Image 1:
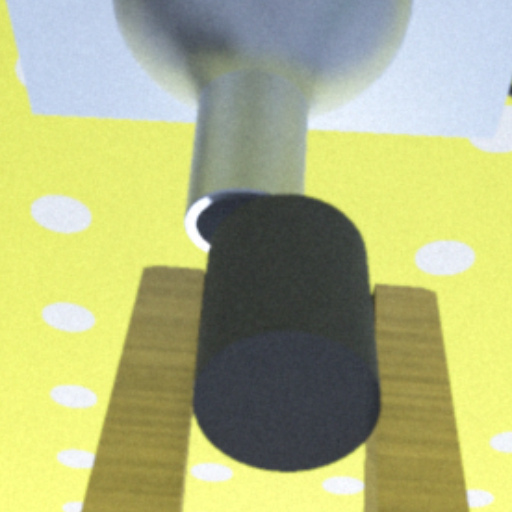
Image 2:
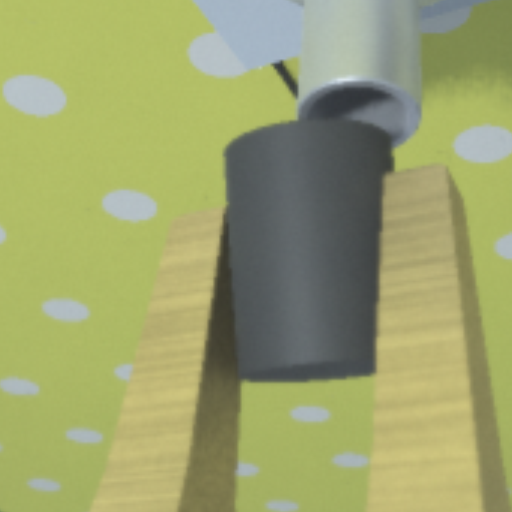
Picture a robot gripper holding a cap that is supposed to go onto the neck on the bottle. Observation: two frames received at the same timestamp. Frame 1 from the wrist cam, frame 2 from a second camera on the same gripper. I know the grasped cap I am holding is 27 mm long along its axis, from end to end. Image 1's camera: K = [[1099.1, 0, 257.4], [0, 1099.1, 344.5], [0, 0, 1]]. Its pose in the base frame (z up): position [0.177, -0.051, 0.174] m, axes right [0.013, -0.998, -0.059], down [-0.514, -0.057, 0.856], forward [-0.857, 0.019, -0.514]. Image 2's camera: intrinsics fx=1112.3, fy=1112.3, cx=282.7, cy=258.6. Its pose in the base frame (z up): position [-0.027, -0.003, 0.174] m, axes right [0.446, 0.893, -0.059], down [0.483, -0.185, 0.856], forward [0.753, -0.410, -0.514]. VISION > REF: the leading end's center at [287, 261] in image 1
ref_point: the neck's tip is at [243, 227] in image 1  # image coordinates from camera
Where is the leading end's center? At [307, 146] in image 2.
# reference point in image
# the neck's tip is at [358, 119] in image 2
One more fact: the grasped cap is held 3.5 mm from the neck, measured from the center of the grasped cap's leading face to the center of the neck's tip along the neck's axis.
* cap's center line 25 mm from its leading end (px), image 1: [286, 396]
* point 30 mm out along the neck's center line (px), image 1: [225, 448]
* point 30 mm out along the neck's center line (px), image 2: [351, 348]
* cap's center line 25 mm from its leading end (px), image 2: [325, 358]
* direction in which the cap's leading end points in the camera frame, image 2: [-0.08, -0.98, 0.21]
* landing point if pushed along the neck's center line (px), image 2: [308, 122]
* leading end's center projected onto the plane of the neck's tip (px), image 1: [288, 238]
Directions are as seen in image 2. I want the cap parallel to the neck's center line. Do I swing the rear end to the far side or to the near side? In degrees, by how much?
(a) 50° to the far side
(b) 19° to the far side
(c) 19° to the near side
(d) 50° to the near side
c
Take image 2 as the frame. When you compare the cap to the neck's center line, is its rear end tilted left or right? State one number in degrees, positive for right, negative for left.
+7
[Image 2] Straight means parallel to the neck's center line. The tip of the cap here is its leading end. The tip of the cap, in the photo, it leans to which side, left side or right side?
left
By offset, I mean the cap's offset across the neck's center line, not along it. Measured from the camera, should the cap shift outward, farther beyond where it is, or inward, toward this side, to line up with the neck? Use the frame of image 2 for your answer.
Inward
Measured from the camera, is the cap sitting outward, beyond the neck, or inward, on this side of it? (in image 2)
Outward
